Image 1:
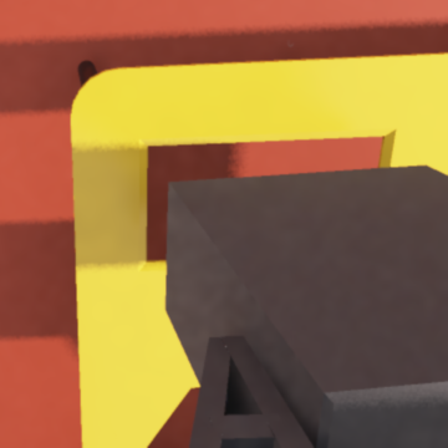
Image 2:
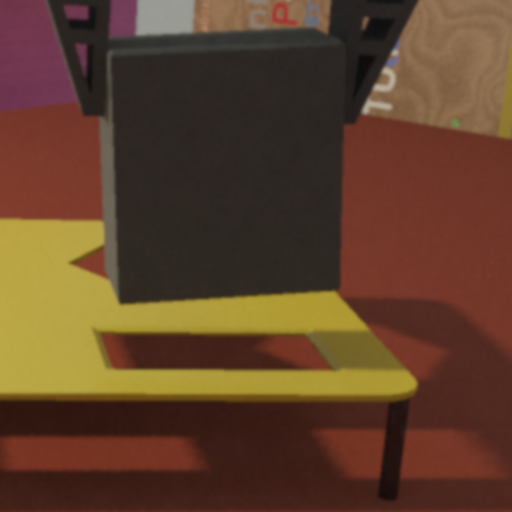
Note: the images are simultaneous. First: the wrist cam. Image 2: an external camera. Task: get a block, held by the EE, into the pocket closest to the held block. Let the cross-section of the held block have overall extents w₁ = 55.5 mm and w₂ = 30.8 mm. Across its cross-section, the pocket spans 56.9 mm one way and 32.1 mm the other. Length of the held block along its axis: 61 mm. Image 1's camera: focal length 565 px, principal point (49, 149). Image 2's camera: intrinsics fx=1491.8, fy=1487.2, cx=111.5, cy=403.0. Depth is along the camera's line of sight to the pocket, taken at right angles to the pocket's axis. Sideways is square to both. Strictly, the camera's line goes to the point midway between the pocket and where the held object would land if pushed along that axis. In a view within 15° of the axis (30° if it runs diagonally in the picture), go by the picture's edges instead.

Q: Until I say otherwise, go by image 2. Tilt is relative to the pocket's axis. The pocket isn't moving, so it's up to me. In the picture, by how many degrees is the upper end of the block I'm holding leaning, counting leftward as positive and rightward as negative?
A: 5°
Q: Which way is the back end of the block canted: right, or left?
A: It's canted left.
